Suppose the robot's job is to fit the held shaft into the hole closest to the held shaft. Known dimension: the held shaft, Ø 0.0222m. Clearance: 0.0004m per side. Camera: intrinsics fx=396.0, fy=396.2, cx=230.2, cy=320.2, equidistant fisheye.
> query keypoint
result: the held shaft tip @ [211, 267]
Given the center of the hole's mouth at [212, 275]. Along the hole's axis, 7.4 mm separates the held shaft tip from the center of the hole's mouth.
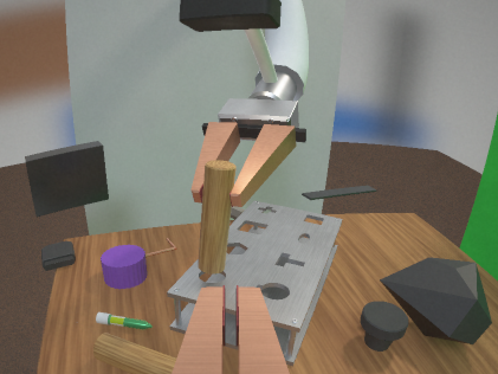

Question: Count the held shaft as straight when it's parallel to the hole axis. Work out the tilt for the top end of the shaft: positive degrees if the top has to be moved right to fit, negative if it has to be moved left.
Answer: -4°
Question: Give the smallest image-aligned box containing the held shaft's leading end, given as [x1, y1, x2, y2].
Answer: [199, 261, 223, 274]
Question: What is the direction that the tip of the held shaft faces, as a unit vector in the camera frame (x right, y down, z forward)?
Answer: [-0.10, 0.77, 0.63]
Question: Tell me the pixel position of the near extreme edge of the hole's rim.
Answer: [212, 283]
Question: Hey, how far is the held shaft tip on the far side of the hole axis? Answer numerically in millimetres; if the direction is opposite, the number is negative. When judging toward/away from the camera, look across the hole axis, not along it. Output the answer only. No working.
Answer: +0.4
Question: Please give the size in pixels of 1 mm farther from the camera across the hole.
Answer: 0.7
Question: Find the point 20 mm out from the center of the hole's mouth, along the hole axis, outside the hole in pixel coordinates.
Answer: [212, 254]
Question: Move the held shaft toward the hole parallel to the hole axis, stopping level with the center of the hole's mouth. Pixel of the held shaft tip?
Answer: [211, 275]
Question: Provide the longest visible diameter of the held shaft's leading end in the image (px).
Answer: 24 px
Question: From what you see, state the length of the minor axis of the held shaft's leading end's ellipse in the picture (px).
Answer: 13 px
